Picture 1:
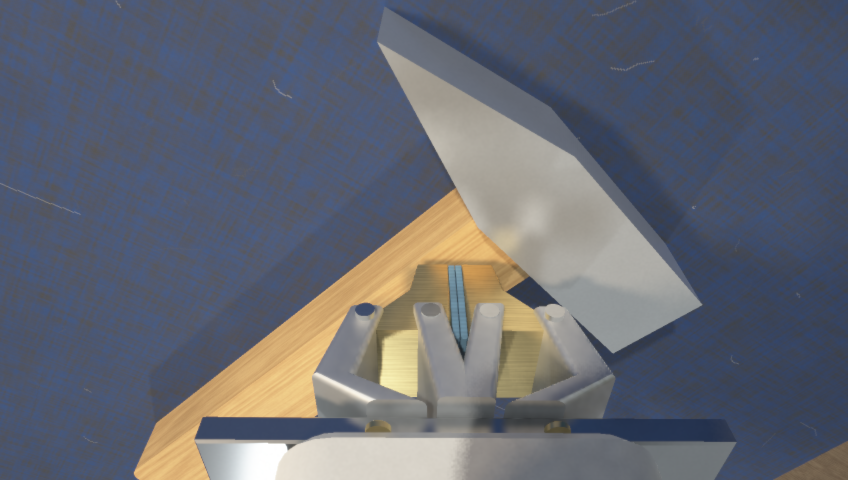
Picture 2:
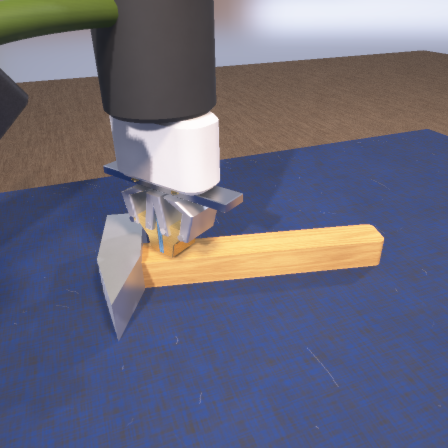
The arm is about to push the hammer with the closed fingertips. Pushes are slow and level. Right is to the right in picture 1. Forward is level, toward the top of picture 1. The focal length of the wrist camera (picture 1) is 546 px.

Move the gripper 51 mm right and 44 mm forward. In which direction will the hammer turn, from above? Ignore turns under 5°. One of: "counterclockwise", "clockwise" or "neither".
neither
